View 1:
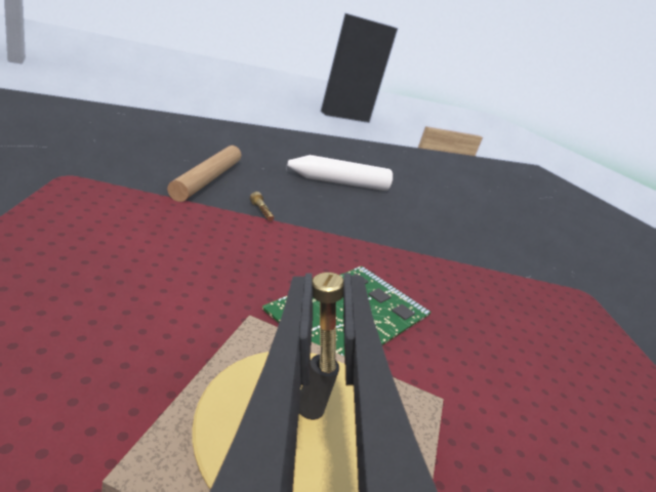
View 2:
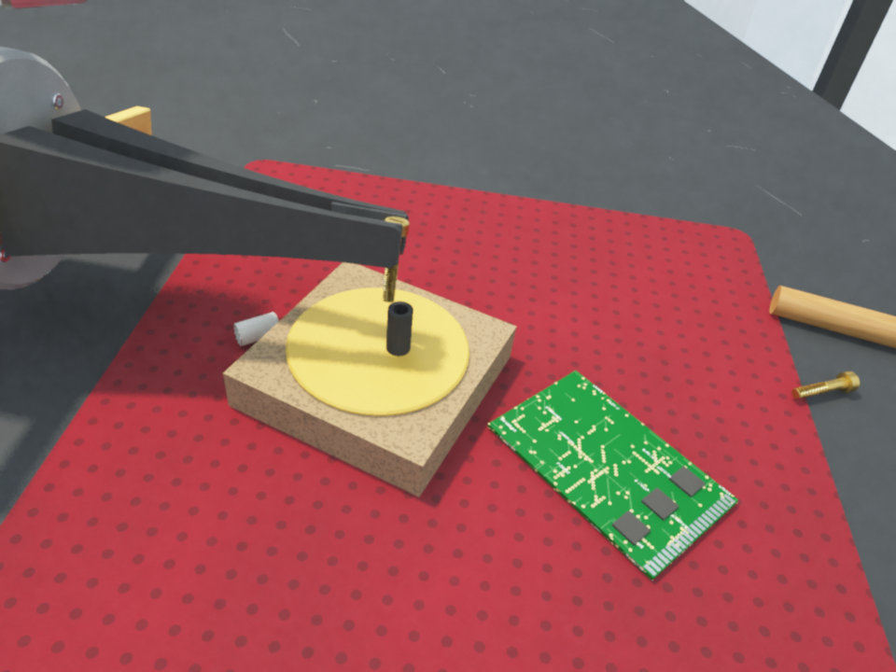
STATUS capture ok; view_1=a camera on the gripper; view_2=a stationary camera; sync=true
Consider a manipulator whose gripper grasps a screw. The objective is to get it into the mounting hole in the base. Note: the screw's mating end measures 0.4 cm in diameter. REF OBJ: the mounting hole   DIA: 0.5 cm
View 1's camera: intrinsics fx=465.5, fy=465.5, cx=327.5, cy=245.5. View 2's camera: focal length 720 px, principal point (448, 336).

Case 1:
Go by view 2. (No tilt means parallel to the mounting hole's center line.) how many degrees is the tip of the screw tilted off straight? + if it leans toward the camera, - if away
+14.5°
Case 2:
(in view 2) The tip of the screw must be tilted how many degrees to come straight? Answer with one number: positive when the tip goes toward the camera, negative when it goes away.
-14.5°
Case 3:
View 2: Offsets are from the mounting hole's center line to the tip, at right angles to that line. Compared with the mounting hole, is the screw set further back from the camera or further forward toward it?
Further back
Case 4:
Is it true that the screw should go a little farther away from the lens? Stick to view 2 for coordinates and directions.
No
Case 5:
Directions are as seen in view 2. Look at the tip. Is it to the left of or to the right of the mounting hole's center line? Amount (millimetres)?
4 mm left
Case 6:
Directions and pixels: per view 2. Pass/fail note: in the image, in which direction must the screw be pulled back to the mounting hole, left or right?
Right
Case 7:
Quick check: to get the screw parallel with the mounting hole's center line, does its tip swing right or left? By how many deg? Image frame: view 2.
2.9 deg right
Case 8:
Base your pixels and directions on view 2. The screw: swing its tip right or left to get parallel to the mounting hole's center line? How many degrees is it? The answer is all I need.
2.9 deg right
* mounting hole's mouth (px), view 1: (325, 364)
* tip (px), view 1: (328, 367)
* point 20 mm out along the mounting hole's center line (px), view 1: (345, 305)
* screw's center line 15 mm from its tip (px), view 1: (328, 320)
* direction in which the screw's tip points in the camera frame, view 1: [0.00, 0.88, 0.47]
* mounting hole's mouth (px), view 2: (400, 309)
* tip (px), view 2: (388, 300)
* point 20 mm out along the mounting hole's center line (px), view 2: (403, 258)
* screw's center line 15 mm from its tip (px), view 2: (393, 255)
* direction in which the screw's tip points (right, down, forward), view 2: [-0.13, 0.88, 0.46]
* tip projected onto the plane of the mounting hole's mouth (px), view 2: (387, 307)
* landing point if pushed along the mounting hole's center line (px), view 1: (325, 375)
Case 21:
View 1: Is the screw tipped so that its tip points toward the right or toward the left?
Its tip points toward the right.
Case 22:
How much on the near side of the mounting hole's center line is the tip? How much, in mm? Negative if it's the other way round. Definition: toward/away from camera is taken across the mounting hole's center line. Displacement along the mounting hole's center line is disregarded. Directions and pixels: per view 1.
4
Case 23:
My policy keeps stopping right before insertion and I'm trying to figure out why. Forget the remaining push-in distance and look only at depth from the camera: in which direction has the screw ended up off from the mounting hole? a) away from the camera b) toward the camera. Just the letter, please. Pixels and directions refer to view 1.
b
